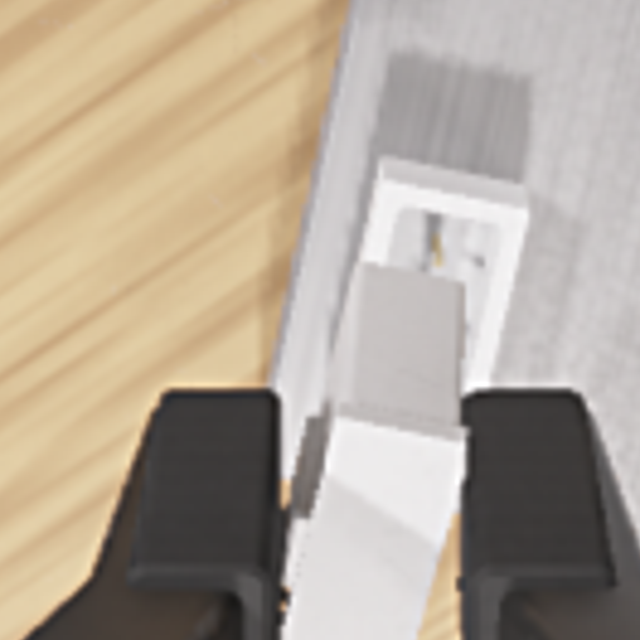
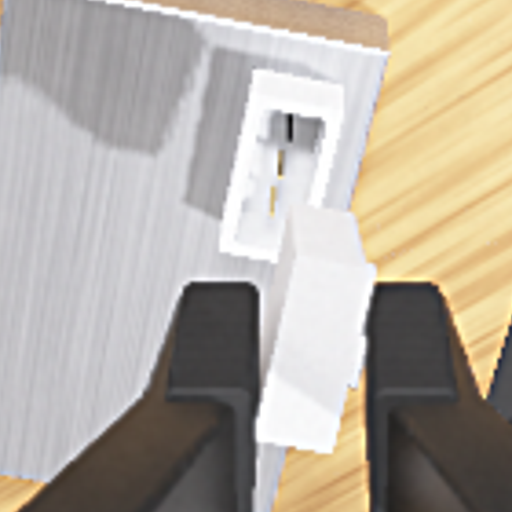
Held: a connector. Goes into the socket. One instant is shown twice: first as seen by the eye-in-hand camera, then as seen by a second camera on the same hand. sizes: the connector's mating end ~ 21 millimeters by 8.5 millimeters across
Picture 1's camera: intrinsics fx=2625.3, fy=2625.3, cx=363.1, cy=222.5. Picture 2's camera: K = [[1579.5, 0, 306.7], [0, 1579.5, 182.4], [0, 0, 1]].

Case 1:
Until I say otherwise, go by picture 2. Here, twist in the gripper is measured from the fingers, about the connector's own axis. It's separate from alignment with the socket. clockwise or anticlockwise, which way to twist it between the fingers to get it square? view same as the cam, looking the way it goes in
anticlockwise

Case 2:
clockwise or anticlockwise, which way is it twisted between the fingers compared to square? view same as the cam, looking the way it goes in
clockwise

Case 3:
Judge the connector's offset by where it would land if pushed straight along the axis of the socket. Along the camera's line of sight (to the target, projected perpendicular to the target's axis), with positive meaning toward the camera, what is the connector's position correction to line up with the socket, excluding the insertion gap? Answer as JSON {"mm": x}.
{"mm": 3}

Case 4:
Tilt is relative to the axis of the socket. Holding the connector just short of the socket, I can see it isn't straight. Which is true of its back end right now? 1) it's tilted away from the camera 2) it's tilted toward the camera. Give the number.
2

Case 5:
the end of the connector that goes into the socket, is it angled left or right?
left

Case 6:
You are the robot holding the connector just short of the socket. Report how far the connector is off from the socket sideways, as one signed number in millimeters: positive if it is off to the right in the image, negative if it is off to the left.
+4 mm
